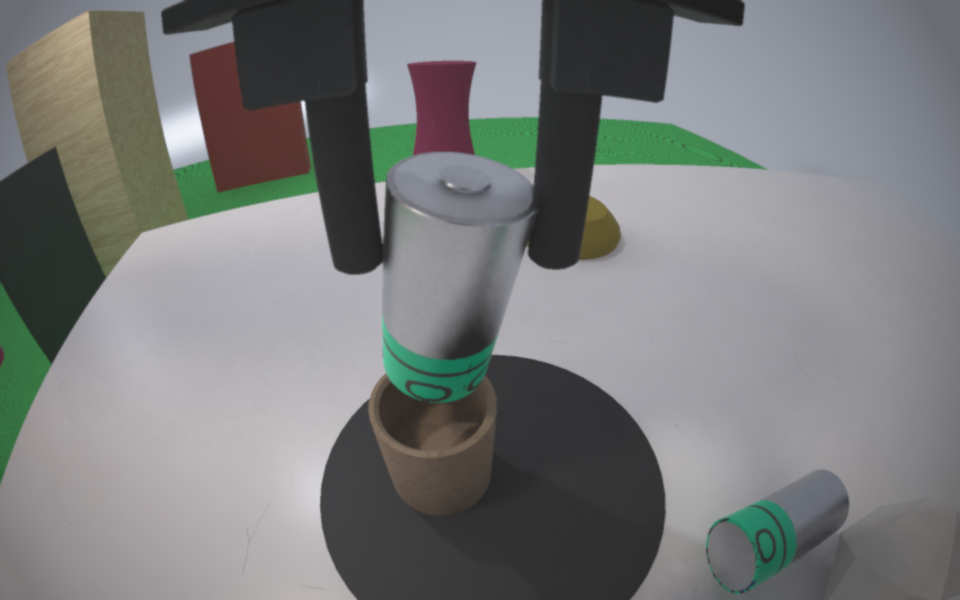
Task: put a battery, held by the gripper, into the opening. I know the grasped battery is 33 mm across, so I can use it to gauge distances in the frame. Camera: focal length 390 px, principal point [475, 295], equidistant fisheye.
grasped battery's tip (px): [435, 358]
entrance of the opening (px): [432, 401]
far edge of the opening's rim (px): [428, 361]
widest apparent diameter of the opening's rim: 109 px
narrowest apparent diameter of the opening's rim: 87 px
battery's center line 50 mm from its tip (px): [456, 224]
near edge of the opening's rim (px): [437, 448]
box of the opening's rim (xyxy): [377, 361, 486, 448]
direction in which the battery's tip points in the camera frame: [-0.17, 0.72, 0.68]
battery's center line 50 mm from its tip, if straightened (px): [423, 211]
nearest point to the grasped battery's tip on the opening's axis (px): [429, 377]
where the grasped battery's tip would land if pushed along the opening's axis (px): [437, 383]
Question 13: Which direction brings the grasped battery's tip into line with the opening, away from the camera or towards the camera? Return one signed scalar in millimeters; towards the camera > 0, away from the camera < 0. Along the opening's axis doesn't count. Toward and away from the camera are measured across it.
7.5
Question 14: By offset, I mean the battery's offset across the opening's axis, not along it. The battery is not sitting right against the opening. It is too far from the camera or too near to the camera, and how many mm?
Too far from the camera, by 7.5 mm.
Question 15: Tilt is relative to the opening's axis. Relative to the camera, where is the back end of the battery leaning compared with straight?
Toward the camera
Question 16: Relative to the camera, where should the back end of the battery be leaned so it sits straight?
Away from the camera
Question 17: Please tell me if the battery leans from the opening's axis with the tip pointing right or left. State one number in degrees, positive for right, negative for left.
-8
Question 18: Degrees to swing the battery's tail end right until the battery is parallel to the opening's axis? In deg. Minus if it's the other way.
-8
